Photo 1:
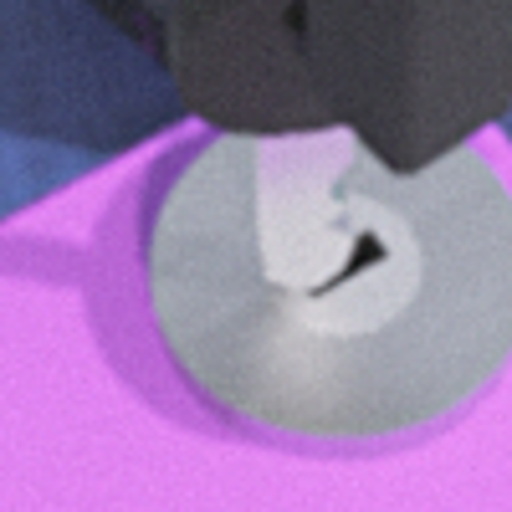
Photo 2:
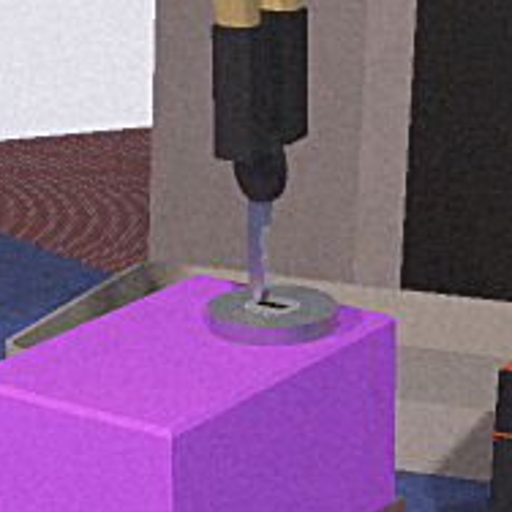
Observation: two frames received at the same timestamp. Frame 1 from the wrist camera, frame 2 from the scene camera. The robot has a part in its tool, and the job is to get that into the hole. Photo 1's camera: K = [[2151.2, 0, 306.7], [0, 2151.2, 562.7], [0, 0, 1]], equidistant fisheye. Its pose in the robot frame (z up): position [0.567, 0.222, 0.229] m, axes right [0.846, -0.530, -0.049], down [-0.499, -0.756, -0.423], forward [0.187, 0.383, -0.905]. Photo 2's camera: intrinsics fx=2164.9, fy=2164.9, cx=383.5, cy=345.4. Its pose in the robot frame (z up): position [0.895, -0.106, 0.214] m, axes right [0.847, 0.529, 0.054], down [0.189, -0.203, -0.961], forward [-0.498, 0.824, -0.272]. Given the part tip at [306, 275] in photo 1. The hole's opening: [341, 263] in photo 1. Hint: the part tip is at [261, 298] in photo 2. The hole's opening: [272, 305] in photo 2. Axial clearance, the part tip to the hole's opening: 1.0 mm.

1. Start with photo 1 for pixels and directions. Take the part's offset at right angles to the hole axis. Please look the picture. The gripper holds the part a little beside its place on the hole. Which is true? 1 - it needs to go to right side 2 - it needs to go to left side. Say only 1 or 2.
1

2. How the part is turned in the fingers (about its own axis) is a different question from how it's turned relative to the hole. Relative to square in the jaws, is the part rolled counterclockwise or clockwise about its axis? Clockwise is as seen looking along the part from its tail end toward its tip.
clockwise

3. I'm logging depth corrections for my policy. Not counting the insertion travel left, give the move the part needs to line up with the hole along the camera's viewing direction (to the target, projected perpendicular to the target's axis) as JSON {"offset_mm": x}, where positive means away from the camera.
{"offset_mm": 1.7}

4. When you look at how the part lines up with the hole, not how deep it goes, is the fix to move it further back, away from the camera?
Yes

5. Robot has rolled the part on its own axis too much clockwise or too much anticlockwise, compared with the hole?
clockwise
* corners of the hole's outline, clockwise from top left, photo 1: [291, 270], [370, 227], [392, 256], [312, 300]
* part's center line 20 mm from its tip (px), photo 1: [306, 145]
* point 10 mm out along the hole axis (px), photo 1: [343, 201]
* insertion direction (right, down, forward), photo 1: [0.00, 0.35, 0.94]
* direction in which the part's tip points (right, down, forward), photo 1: [0.00, 0.35, 0.94]
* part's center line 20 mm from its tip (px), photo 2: [260, 218]
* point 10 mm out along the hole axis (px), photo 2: [272, 265]
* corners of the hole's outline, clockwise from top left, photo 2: [255, 304], [263, 300], [289, 306], [282, 309]
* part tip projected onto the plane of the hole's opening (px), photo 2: [261, 302]
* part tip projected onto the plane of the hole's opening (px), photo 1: [306, 281]
